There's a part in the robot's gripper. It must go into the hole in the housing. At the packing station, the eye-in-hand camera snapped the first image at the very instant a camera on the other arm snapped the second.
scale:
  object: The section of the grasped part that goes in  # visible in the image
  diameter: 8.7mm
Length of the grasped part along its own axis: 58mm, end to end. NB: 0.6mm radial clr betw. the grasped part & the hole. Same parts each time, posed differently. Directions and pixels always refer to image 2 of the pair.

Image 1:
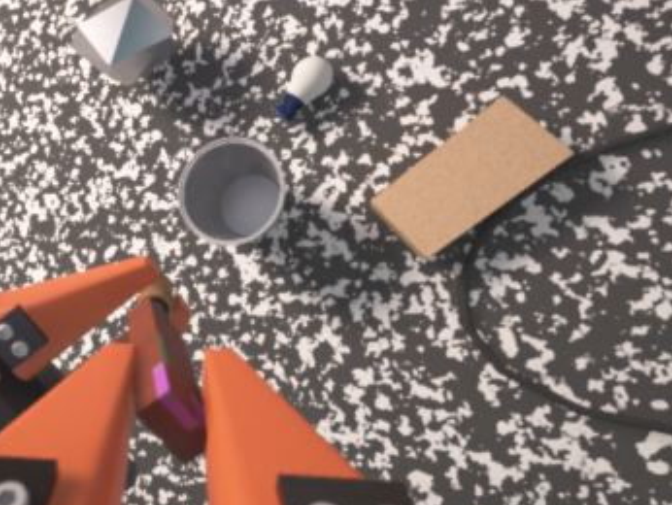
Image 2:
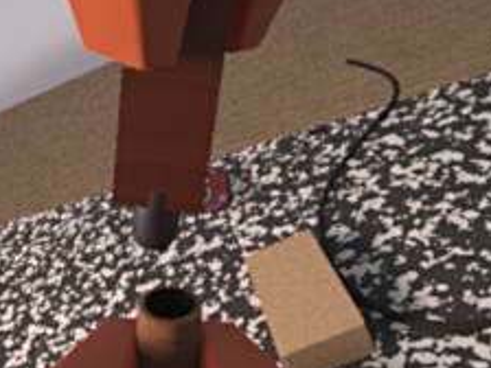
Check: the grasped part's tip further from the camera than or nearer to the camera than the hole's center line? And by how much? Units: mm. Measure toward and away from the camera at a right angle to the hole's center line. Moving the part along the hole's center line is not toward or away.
2.5 mm further
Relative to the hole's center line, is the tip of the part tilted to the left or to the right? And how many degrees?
5° left
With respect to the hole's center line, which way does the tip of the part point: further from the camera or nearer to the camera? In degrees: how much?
6° nearer
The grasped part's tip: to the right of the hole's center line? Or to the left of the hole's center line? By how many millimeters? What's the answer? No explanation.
3.4 mm left
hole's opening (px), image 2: (170, 303)
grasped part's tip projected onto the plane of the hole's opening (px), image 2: (152, 295)

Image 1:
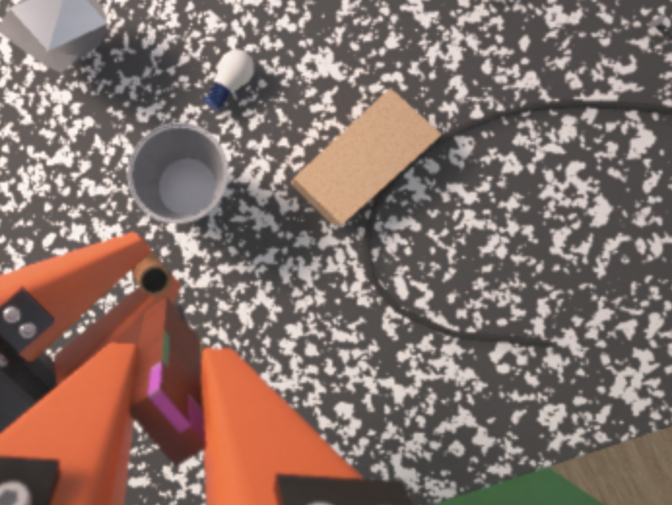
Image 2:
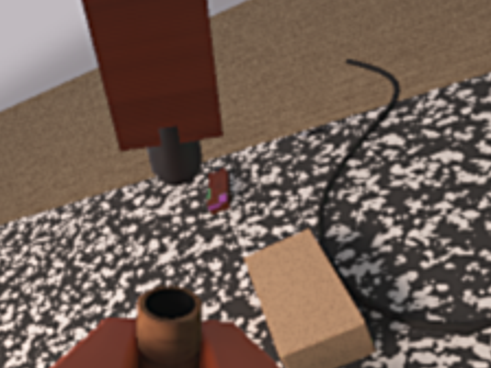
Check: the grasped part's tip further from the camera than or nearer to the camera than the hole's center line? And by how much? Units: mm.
0.9 mm nearer
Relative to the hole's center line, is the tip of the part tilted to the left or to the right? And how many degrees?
10° right
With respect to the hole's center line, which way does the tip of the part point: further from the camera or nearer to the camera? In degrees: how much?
11° further
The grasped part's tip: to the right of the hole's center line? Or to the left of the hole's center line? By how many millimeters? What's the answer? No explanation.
1.1 mm right
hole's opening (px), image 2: (170, 303)
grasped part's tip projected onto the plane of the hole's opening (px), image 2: (175, 306)
